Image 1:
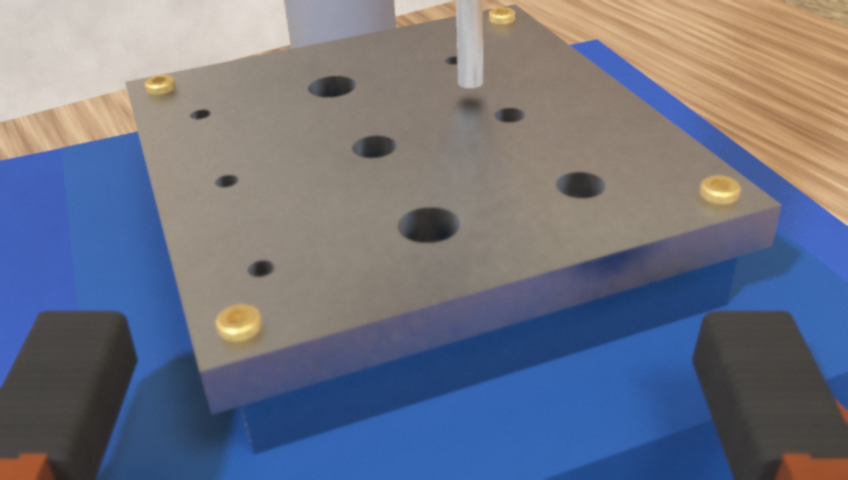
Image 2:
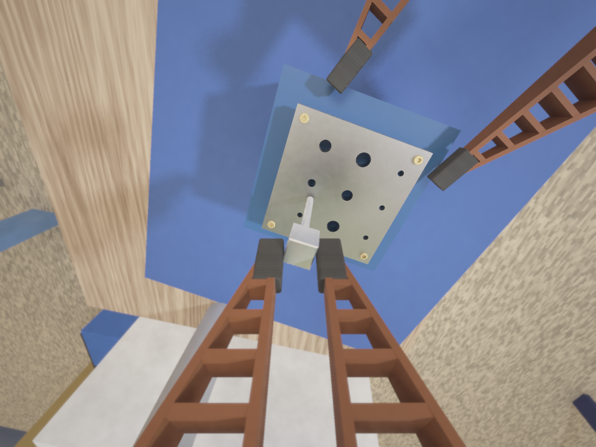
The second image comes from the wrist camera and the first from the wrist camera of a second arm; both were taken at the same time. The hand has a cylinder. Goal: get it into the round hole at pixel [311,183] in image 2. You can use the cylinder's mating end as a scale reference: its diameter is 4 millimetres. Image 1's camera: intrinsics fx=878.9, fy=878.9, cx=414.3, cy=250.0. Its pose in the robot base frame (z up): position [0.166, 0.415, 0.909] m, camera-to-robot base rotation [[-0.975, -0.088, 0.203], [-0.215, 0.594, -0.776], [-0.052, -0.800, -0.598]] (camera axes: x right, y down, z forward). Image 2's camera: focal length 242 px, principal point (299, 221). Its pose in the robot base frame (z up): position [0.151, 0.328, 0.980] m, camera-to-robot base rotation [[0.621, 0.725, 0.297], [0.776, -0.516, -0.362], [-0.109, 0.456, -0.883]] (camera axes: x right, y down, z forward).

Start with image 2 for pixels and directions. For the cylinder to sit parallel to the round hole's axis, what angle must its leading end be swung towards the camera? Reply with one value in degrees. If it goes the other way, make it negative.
0
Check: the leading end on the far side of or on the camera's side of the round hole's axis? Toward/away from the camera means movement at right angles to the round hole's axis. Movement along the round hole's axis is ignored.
Far side
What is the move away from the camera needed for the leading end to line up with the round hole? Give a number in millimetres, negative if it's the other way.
-9.6
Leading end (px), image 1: (470, 82)
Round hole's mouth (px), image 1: (509, 115)
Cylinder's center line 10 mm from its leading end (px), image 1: (469, 23)
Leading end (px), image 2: (310, 199)
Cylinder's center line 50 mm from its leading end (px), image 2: (301, 244)
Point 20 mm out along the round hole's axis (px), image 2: (309, 195)
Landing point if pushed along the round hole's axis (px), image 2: (310, 198)
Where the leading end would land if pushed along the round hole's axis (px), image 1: (470, 93)
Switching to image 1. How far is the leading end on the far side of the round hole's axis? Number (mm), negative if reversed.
+7.4
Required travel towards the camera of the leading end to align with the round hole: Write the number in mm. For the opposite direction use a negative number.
+7.4
